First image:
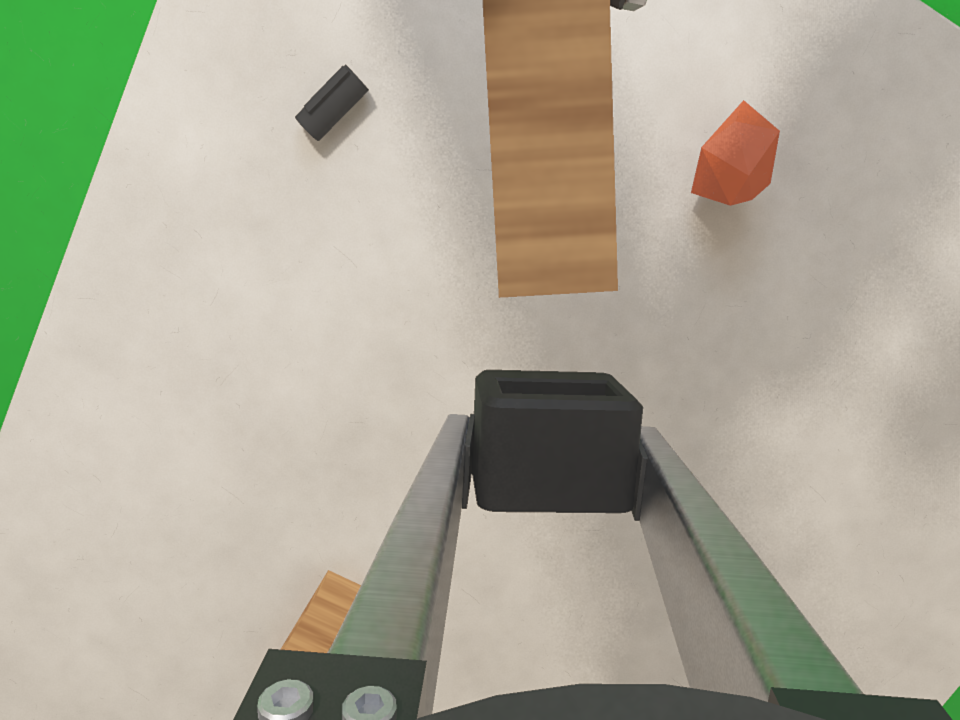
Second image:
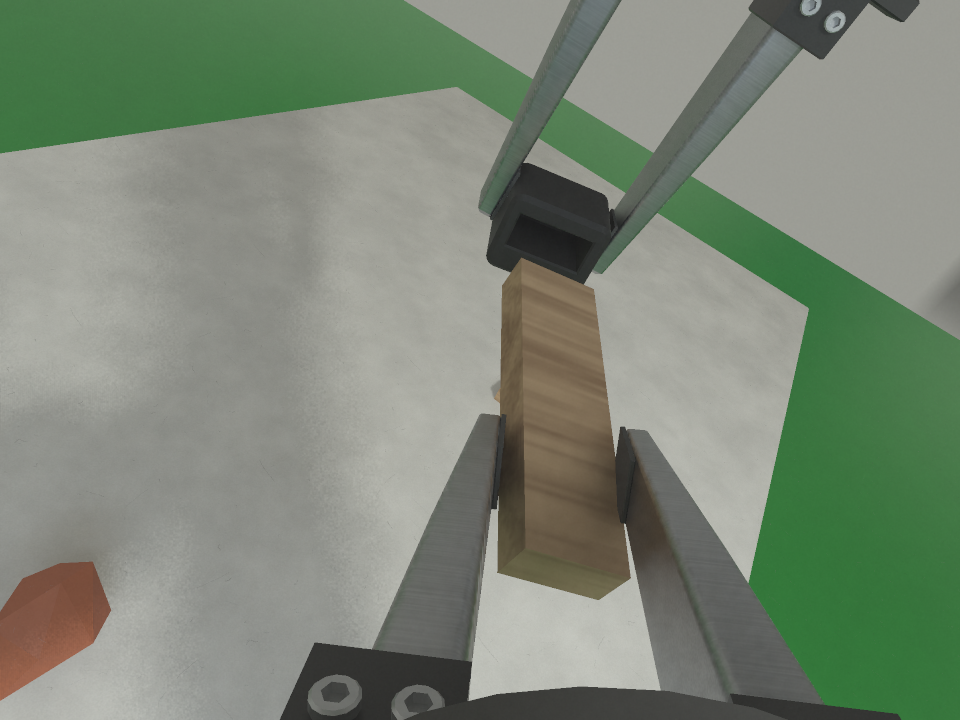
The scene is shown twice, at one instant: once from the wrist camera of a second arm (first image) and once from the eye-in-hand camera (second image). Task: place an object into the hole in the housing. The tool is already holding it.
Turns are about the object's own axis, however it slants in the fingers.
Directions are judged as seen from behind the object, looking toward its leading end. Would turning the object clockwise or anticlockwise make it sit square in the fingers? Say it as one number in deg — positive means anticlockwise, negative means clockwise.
25

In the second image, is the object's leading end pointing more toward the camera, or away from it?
Away
